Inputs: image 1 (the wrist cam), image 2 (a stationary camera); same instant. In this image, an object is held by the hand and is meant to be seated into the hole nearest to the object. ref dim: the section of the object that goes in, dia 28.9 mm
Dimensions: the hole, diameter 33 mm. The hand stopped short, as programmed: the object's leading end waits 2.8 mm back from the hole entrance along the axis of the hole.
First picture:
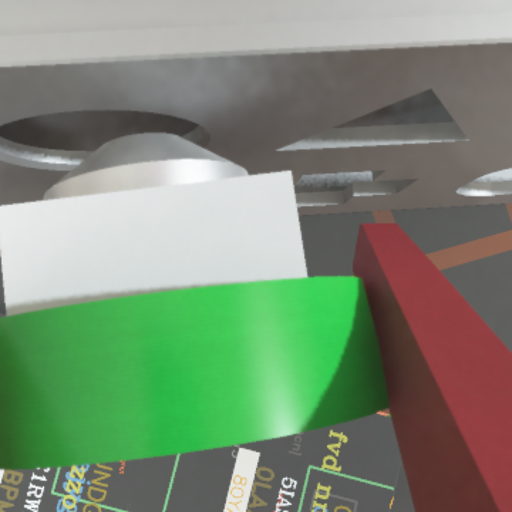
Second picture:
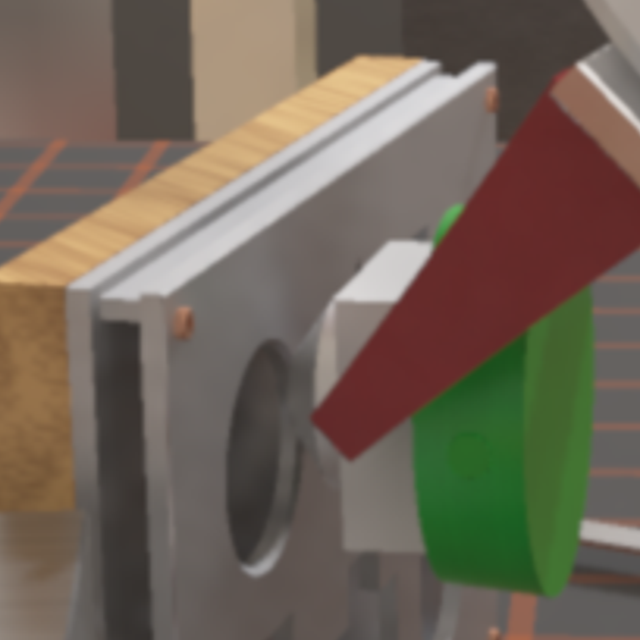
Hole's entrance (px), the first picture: (97, 145)
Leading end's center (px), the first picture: (141, 146)
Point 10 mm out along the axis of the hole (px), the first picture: (100, 208)
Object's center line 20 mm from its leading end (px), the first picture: (158, 284)
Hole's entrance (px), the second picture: (266, 456)
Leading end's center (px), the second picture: (298, 390)
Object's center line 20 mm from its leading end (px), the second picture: (430, 394)
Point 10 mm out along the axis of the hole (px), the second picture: (331, 462)
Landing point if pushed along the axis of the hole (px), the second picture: (280, 388)
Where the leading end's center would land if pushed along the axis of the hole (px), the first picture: (140, 127)
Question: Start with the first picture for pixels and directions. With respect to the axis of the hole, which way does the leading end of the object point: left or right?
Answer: Left
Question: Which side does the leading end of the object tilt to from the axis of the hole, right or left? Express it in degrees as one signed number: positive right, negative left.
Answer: -4
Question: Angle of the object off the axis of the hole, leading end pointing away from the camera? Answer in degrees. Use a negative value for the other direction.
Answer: 2
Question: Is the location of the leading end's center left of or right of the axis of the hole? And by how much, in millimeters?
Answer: 6.5 mm right
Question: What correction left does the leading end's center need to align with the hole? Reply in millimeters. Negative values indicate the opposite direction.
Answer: 6.5
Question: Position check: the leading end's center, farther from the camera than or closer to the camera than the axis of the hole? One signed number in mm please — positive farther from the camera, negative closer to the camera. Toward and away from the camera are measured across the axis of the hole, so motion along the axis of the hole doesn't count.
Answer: -8.8
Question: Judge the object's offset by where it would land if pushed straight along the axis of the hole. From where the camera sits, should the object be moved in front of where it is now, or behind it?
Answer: behind
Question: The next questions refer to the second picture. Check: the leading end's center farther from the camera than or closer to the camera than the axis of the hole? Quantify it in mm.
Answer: 4.0 mm farther
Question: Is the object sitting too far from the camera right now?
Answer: Yes
